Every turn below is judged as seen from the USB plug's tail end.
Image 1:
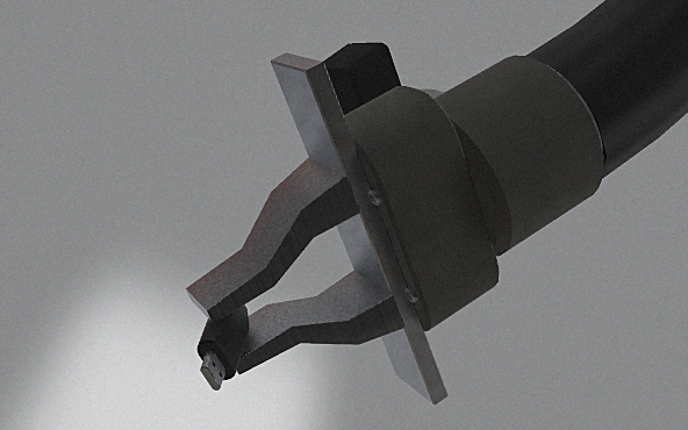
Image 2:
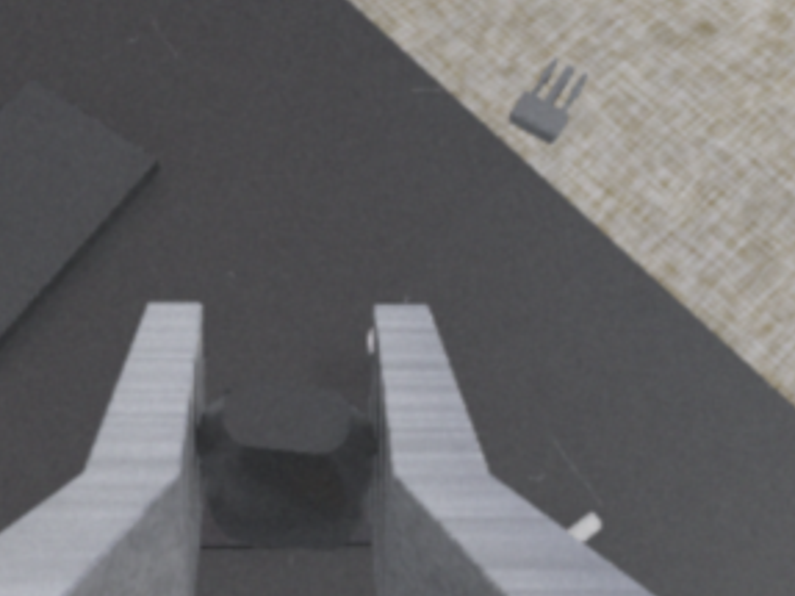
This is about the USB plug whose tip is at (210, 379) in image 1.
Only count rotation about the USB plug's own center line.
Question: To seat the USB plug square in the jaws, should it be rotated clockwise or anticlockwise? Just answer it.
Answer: Anticlockwise
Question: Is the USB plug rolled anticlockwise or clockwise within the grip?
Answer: Clockwise
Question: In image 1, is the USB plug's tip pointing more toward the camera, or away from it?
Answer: Toward
